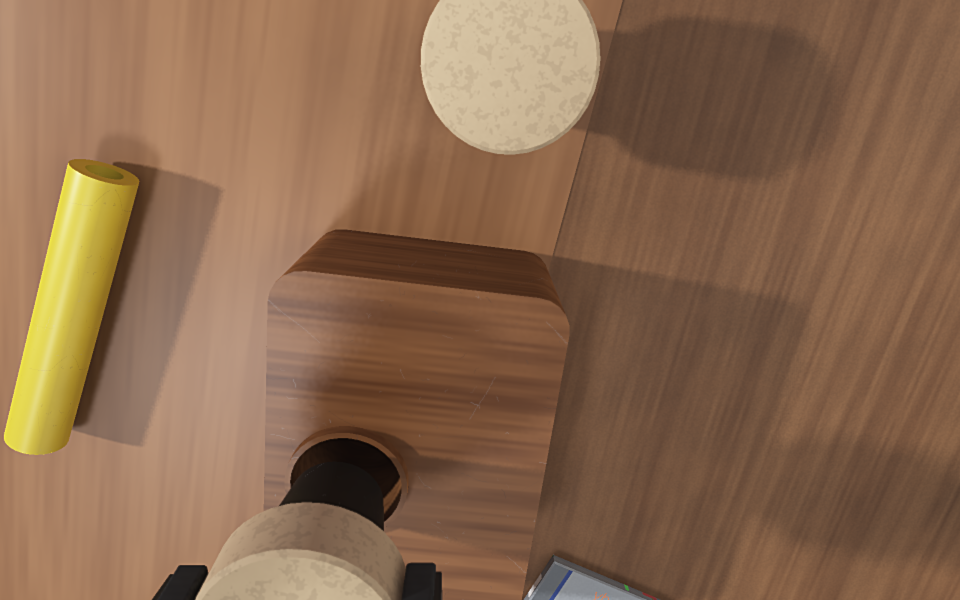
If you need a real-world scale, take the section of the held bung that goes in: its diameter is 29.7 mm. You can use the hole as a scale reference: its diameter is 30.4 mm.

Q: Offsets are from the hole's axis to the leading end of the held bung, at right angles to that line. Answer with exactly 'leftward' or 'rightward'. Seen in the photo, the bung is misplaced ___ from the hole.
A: leftward
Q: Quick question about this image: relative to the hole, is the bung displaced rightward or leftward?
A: It's displaced leftward.
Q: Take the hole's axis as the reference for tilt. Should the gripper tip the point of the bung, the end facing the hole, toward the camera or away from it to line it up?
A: Toward the camera
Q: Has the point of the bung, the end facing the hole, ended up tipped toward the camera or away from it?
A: Away from it
